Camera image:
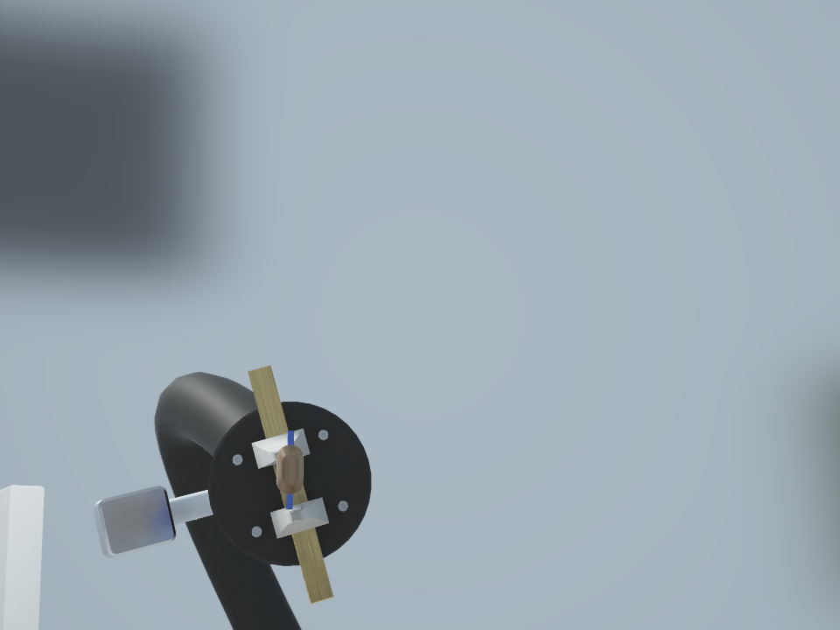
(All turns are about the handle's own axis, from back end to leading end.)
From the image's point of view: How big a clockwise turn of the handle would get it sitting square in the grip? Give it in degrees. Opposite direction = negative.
-16.2
